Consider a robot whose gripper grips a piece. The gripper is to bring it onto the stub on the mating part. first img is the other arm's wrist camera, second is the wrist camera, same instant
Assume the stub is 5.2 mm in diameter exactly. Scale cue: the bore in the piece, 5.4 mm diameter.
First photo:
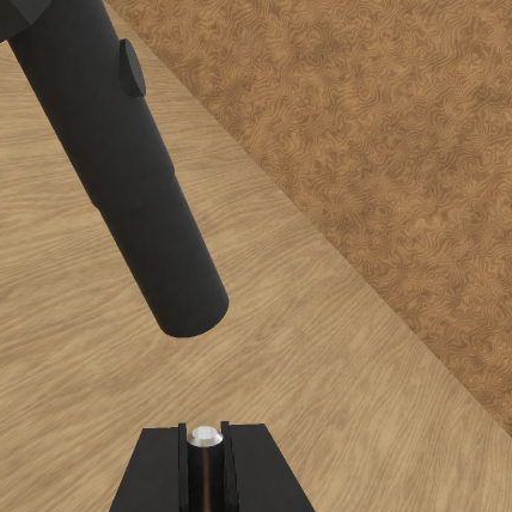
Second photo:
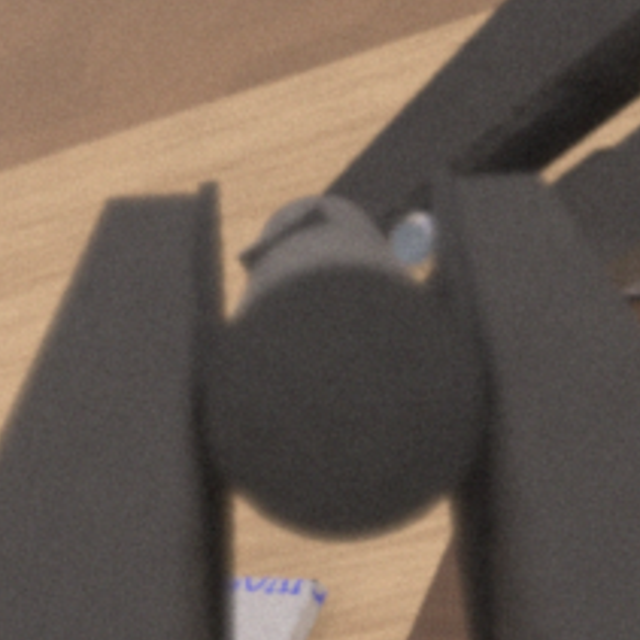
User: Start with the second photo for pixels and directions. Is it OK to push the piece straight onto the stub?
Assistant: Not yet. Swing the piece's rear end 5 deg up in the image and 26 deg farther from the camera, pivoting on its leading end. Move the piece 1 mm up in the image. Then guide it straight on.
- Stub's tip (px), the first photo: (204, 432)
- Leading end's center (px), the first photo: (193, 311)
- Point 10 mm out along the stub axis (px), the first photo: (202, 369)
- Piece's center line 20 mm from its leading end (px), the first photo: (139, 198)
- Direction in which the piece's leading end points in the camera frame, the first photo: [0.28, 0.65, 0.70]
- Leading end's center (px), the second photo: (319, 259)
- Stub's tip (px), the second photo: (412, 244)
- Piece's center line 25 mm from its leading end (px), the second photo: (324, 289)
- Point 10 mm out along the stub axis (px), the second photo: (363, 244)
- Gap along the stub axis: 18 mm
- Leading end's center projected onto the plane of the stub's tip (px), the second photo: (412, 257)
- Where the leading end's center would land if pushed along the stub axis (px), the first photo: (197, 430)
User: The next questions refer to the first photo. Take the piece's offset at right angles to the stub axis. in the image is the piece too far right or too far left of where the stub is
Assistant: too far left
